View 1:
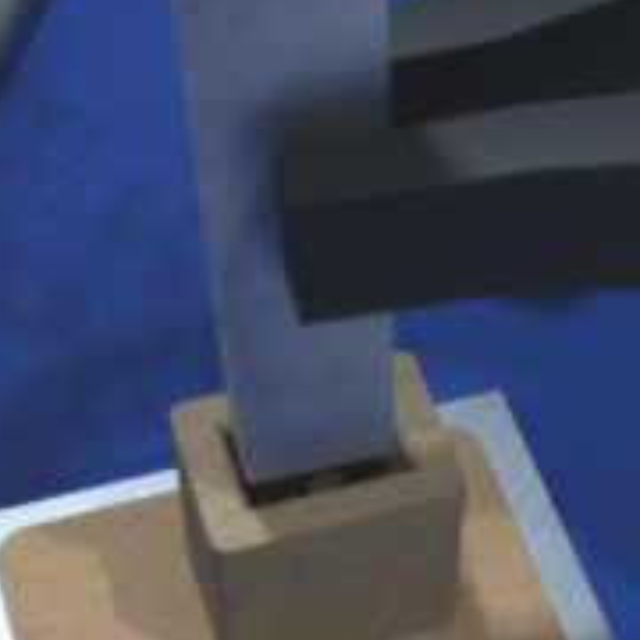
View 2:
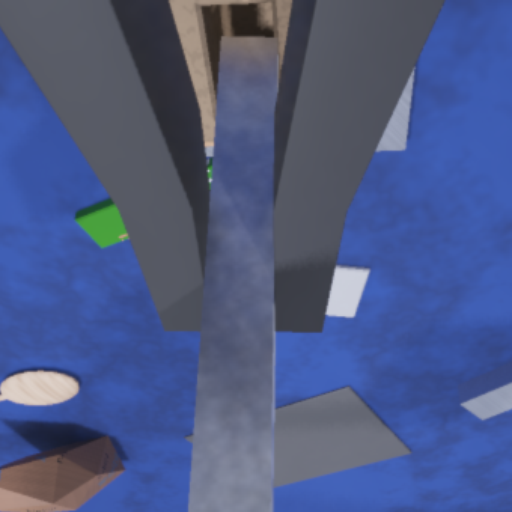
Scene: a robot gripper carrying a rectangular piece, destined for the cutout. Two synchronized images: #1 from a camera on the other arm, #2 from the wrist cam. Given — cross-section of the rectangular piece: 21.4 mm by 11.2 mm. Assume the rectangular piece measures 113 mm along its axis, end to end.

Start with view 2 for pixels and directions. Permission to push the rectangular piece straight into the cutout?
No. Turn the rectangular piece 3 degrees anticlockwise, as seen from its rear end. Move the rectangular piece 2.1 mm to the left. Then guide it straight in.
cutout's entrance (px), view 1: (316, 447)
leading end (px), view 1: (312, 437)
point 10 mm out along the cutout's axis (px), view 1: (315, 404)
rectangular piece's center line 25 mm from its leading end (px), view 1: (303, 321)
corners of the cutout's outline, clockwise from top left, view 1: (222, 430), (381, 392), (411, 465), (248, 506)
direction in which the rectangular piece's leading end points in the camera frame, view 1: [0.00, 0.55, 0.84]
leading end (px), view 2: (251, 86)
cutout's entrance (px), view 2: (242, 65)
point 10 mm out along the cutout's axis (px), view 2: (241, 95)
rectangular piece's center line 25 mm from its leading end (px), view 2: (248, 171)
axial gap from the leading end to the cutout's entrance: 5.3 mm
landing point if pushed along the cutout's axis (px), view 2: (252, 70)
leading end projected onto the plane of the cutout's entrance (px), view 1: (312, 460)
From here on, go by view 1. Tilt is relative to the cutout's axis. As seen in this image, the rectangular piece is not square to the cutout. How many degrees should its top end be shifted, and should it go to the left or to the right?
2 degrees, to the right
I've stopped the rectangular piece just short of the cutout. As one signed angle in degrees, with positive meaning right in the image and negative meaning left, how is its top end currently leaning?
-2°
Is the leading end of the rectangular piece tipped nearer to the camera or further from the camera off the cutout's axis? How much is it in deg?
0 degrees
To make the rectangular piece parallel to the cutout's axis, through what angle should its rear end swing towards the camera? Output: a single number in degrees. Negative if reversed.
0
